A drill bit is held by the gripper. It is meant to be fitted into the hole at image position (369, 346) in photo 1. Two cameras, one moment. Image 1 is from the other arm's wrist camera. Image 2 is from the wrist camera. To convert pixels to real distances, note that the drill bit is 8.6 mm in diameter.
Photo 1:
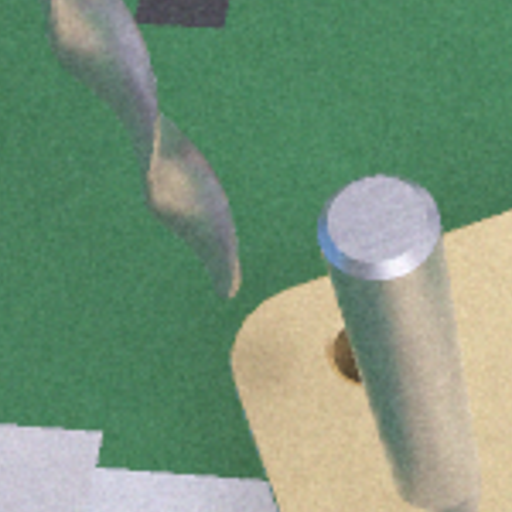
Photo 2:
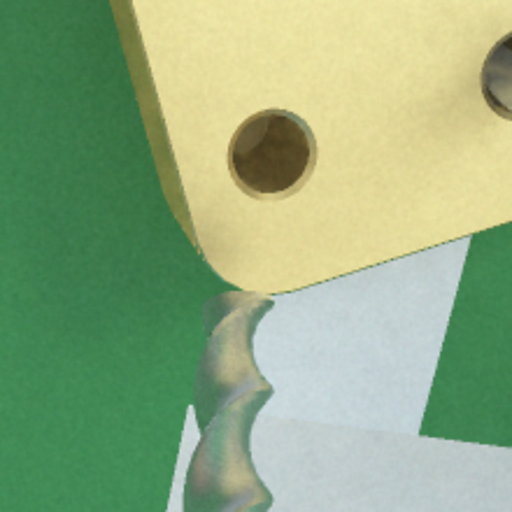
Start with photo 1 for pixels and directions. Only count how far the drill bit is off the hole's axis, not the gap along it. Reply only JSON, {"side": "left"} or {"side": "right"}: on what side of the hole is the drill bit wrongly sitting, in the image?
{"side": "left"}

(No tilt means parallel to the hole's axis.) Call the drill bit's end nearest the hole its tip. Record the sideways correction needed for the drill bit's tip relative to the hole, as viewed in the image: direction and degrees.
Left, 6°

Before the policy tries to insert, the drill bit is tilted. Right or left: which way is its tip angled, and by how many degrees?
Right, 6 degrees

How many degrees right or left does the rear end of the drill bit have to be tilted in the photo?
6° right.

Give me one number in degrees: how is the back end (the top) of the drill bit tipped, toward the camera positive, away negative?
-13°

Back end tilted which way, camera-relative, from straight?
Away from the camera.

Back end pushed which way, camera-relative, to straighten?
Toward the camera.

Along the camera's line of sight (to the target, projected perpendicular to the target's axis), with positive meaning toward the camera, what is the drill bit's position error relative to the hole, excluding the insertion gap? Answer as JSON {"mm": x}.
{"mm": -9.5}

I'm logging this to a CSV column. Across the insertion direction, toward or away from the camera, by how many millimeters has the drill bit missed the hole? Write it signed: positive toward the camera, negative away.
-9.5
